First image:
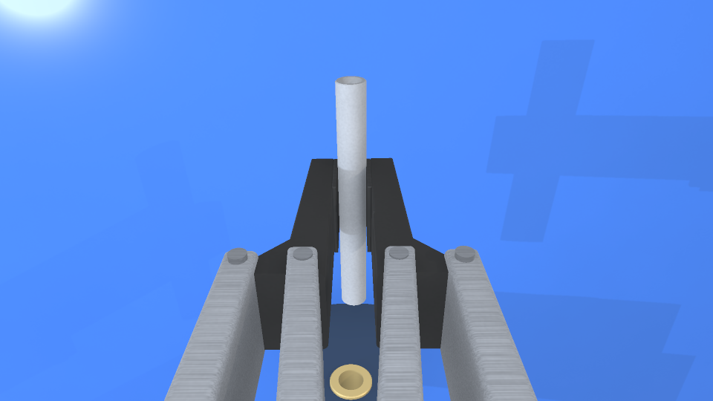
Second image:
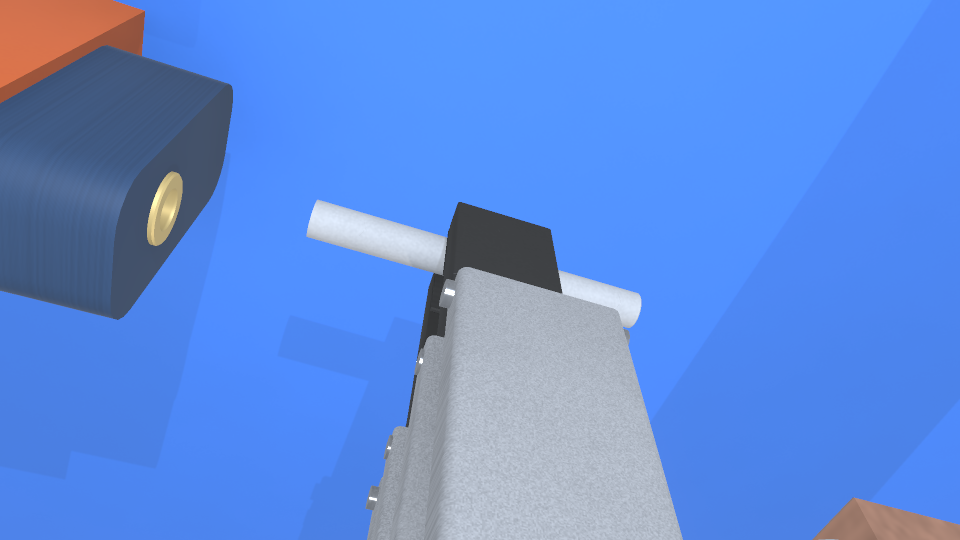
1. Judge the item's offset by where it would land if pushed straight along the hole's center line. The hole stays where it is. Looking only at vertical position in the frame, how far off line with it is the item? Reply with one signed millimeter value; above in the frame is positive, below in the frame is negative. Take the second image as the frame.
+7 mm

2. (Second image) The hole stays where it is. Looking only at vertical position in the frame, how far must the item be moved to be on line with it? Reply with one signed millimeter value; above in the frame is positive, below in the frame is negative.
-7 mm

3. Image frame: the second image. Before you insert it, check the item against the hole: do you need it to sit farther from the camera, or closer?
Closer

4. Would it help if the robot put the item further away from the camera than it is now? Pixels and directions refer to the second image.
No

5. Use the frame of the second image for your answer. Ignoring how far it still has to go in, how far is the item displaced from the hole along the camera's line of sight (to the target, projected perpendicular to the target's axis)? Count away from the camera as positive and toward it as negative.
+13 mm

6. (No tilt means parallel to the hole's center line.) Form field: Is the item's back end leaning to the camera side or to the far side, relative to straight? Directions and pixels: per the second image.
The back end leans 2° to the camera side.
